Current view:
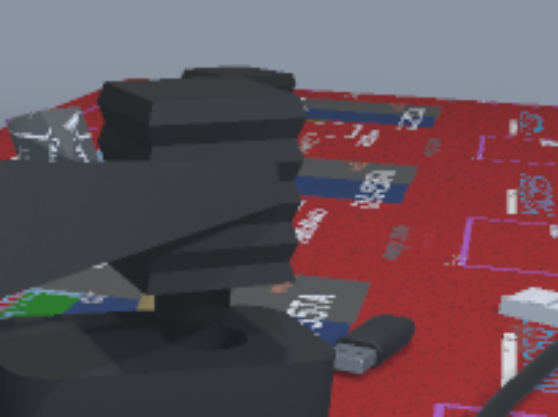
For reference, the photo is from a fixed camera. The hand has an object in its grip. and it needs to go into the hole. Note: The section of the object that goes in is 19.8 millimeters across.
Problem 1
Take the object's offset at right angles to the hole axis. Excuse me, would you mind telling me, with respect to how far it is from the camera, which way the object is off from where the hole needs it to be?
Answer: Too far from the camera

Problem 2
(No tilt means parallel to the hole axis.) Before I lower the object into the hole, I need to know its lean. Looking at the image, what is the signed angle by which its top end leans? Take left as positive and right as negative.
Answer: 2°

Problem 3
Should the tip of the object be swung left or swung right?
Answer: It should be swung left.

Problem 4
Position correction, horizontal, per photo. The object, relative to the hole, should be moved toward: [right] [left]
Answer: Right

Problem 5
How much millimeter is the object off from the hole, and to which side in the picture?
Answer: 3.4 mm to the left

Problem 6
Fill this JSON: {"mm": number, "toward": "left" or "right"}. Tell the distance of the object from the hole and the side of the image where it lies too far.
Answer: {"mm": 3.4, "toward": "left"}
